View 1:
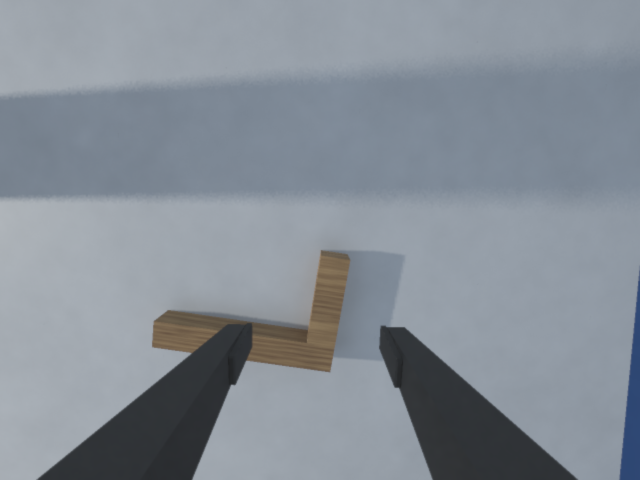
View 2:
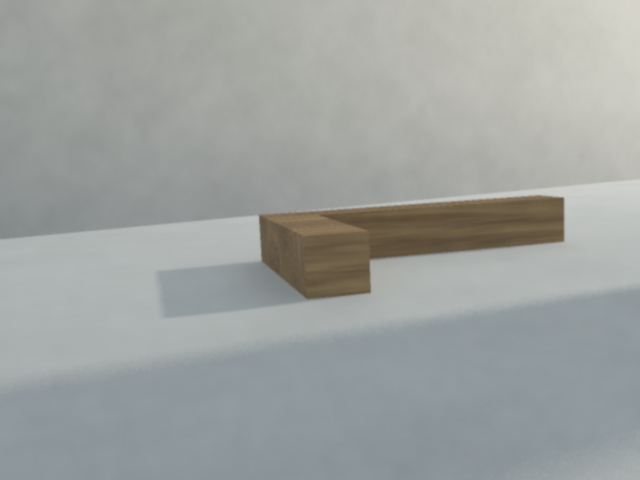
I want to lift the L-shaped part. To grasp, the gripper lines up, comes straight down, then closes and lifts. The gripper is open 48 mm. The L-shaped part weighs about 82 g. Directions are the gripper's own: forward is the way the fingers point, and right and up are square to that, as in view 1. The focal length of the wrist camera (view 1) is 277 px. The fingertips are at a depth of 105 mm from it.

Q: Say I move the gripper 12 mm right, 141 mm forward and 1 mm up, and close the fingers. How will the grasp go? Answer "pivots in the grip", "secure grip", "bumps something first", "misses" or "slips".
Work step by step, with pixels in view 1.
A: Open fingertips: [303, 253] and [358, 254]
Their height above the table: 8 mm
Way in: clear.
The fingers overlap it by 16 mm from their tips.
Width at the pads: 24 mm
Once gripped, the pads press on it head-on.
Weight: about 82 g
Center of mass: [273, 326], 84 mm horizontally from the middle of where it's gripped
The pads can hold that.
Answer: secure grip
